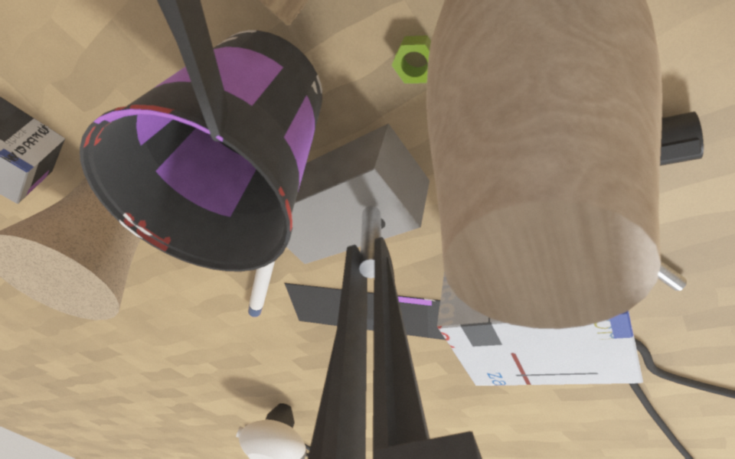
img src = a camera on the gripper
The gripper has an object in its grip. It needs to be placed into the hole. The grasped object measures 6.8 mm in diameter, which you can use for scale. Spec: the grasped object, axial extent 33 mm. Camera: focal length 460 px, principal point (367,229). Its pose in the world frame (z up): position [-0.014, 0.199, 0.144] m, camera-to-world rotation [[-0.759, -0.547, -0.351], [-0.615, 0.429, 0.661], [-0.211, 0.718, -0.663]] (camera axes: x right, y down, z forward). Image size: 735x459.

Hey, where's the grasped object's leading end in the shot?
(371,214)
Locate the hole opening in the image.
(376,223)
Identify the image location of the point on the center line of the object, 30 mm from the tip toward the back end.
(370,263)
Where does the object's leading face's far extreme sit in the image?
(369,222)
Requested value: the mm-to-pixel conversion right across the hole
2.7
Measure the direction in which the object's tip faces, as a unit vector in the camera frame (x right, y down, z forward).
[0.01, -0.53, 0.85]
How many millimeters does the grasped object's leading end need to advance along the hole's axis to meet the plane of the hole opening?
3.4 mm
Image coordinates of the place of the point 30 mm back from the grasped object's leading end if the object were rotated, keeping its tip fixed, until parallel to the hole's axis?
(351,280)
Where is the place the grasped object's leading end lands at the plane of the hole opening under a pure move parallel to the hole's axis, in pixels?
(373,208)
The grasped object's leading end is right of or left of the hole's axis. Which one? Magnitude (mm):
left, 2.7 mm
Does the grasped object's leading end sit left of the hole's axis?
yes
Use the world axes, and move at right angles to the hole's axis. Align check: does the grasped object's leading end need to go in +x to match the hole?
no
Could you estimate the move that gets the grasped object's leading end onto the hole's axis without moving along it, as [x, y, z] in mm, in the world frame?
[-5.8, 5.1, 0.0]
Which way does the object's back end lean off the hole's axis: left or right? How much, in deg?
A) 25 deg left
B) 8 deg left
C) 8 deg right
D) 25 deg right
C
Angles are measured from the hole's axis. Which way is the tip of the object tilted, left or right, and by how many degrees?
Left, 8 degrees
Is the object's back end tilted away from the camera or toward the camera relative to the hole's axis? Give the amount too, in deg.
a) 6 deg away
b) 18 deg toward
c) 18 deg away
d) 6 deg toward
b
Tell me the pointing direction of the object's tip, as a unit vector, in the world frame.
[-0.02, 0.33, -0.94]
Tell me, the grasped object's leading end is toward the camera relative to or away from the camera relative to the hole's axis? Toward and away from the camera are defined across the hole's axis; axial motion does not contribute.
toward
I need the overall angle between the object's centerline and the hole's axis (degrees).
19 deg
